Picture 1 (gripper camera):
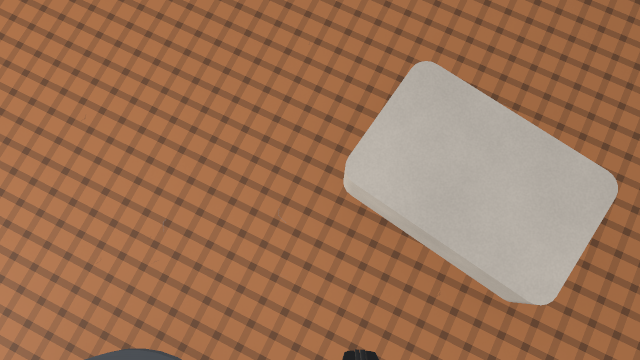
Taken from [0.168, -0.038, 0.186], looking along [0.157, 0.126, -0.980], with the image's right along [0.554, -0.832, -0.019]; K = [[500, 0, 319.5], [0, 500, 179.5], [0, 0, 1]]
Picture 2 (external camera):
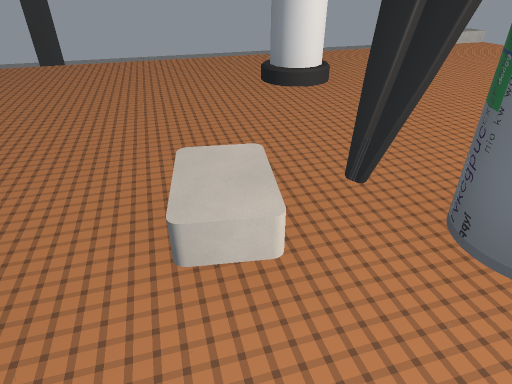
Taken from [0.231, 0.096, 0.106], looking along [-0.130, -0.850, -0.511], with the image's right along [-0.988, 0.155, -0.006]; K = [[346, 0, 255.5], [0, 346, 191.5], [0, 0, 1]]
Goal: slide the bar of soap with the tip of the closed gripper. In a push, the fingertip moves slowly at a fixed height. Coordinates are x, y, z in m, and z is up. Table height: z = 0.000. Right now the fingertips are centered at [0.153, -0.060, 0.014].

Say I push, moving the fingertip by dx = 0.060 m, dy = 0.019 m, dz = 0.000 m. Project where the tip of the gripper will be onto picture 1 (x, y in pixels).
[407, 176]

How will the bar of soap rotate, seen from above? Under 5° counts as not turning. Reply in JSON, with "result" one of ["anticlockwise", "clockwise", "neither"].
{"result": "clockwise"}
